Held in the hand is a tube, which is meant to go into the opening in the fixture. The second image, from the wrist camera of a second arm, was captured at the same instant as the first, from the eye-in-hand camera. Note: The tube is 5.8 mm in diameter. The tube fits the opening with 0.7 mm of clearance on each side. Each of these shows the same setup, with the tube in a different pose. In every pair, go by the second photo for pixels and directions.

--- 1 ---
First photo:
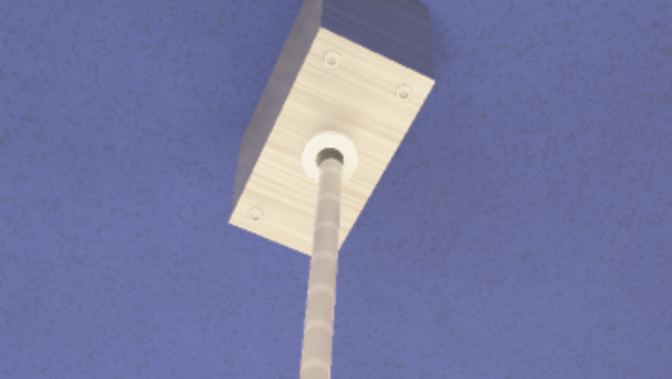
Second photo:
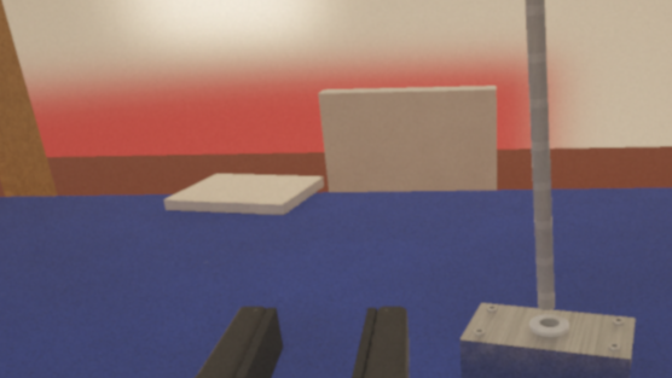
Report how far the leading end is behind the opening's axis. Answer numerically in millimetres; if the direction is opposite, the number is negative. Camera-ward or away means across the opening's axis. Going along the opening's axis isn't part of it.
0.1
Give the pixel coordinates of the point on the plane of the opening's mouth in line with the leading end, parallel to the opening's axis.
[546, 322]

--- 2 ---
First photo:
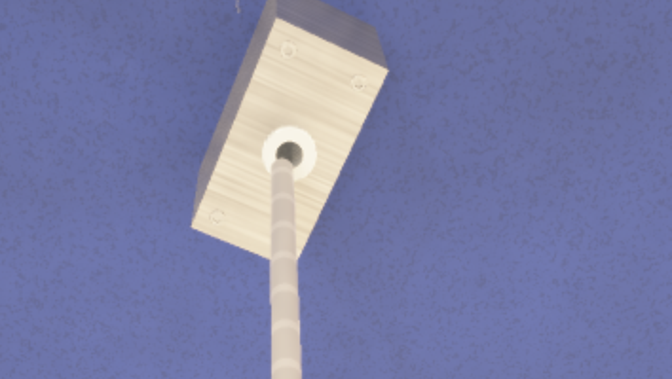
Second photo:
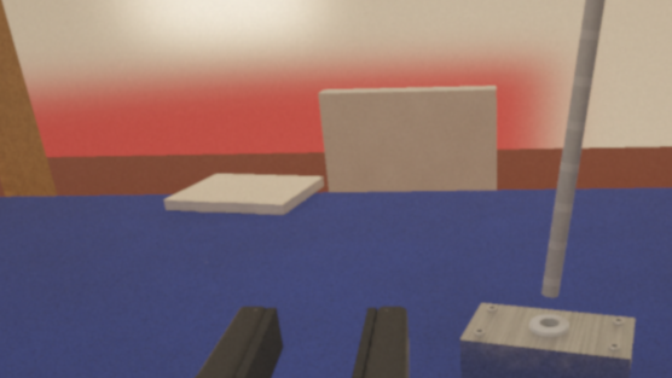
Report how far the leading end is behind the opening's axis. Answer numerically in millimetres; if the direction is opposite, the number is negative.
-2.2
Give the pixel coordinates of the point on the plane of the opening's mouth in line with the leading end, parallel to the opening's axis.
[549, 325]

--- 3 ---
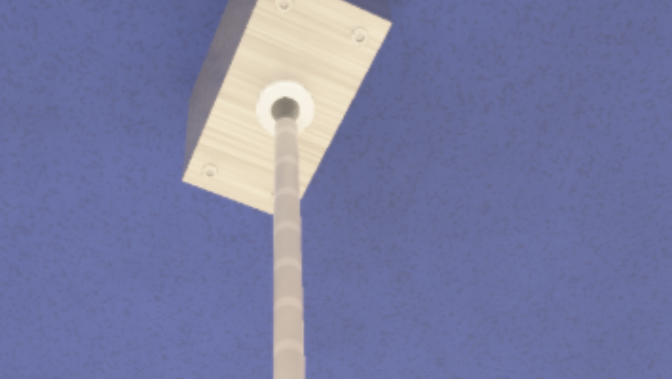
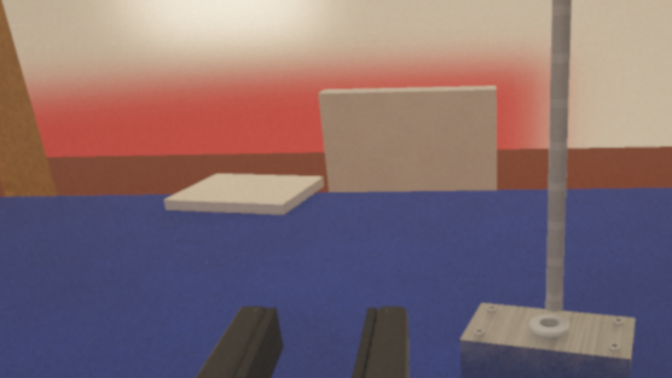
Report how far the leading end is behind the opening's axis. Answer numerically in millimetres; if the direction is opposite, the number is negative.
0.5
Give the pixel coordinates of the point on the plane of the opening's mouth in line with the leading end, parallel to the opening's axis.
[553, 322]

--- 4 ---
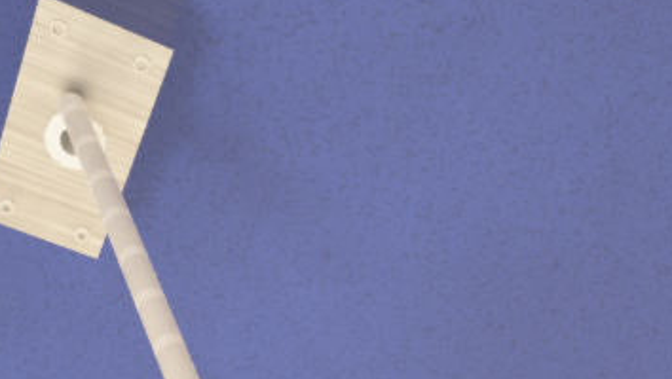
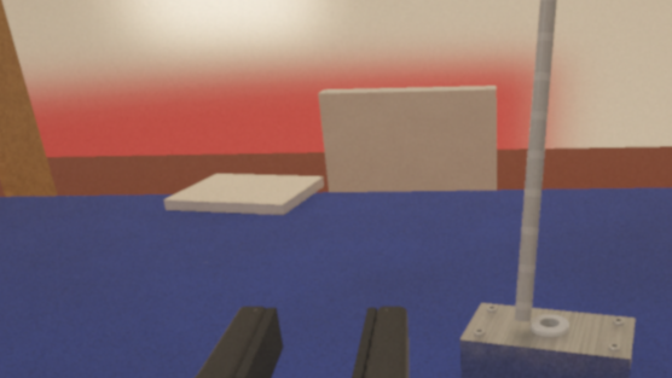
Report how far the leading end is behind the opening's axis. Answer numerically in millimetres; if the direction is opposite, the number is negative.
-1.9
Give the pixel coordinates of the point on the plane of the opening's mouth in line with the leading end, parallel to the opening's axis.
[522, 324]
